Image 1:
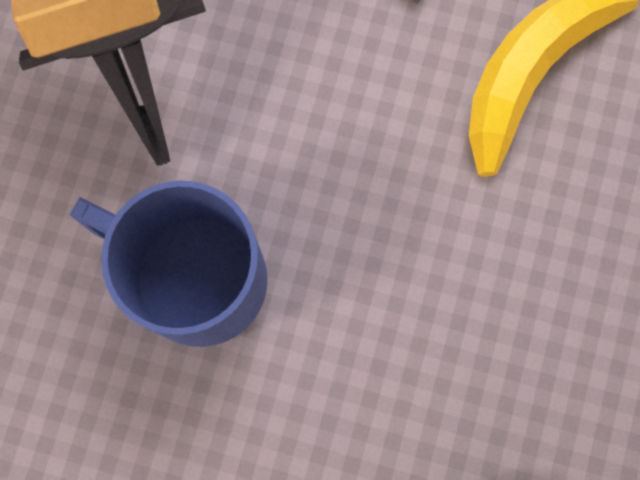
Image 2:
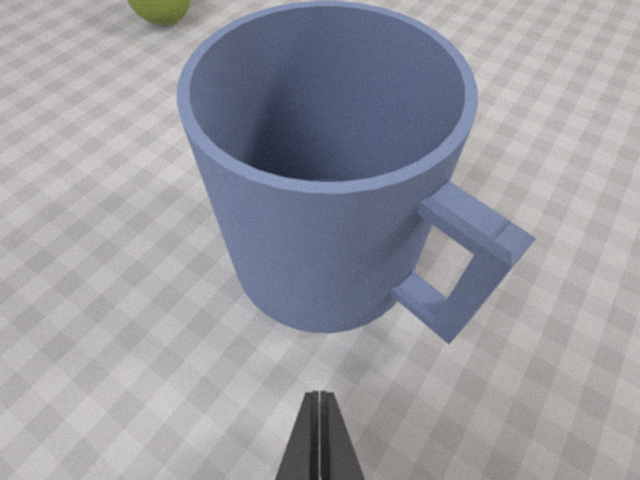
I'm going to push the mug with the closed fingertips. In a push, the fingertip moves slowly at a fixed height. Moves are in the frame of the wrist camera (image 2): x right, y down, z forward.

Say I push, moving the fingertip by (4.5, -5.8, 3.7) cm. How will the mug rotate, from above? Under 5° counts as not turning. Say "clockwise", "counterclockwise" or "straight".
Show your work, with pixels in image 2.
The push goes from (319, 410) to (428, 234).
In image 2, it goes mostly up.
The center of mass is at (335, 203). Projected to the push's height, it's at (334, 225).
The push's line passes right of the center of mass.
Pushing up, right of the center of mass, turns it counterclockwise.
Answer: counterclockwise
